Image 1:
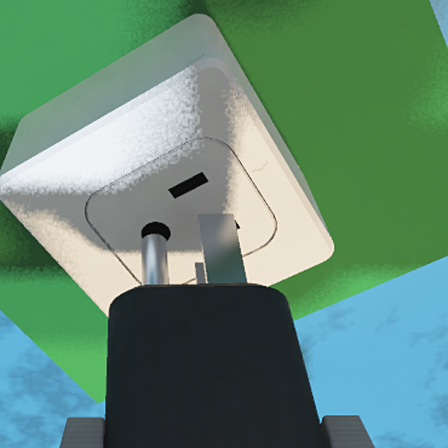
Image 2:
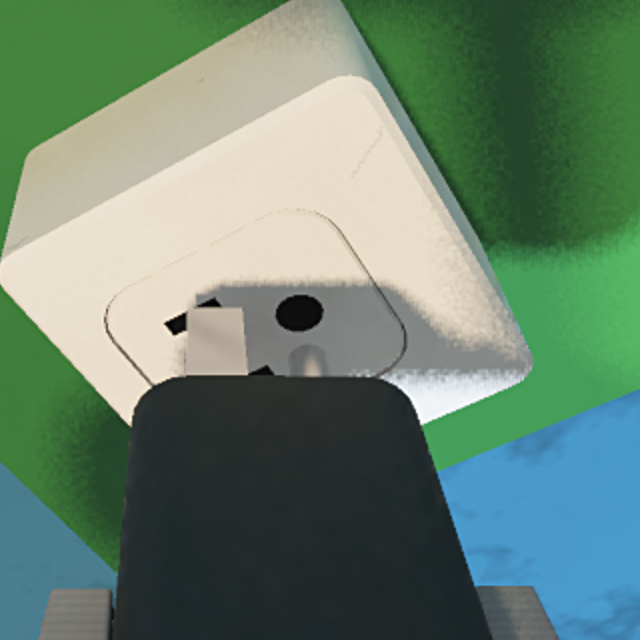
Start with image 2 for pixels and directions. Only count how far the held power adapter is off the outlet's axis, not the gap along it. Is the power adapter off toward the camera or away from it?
toward

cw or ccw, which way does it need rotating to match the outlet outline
ccw

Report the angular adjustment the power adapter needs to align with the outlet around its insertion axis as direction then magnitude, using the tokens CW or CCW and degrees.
CCW 32

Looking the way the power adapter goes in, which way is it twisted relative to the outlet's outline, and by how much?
Clockwise, 32°

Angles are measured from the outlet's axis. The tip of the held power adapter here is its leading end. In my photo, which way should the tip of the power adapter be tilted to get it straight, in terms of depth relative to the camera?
Toward the camera

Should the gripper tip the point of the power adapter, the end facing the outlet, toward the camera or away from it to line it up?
Toward the camera
